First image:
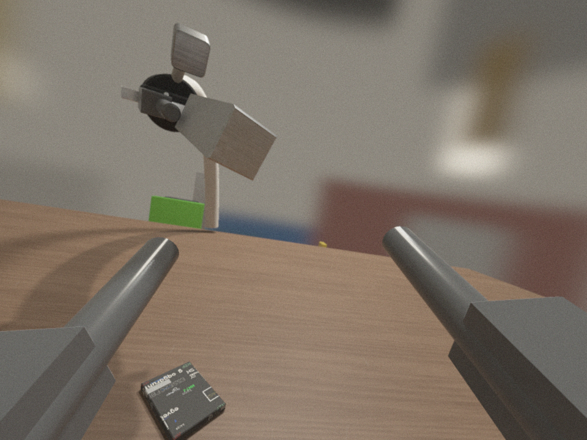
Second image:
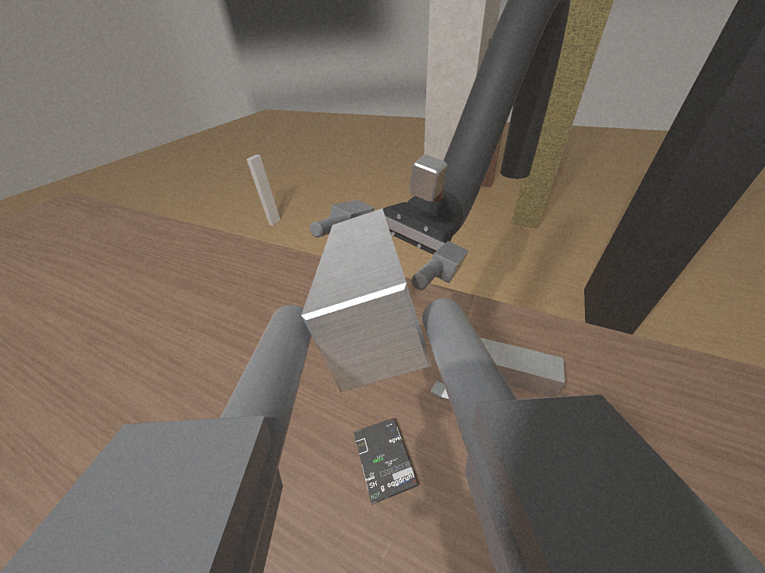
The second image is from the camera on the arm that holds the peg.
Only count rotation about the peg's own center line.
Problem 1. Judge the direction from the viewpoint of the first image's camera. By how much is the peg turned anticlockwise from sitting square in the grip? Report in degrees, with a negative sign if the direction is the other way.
-17

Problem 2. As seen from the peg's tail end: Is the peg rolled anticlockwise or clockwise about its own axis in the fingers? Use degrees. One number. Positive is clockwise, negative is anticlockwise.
-17

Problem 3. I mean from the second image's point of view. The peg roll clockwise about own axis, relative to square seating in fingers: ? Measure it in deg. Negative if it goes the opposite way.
-17

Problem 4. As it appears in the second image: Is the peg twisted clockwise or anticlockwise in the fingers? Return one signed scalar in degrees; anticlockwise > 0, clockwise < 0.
17
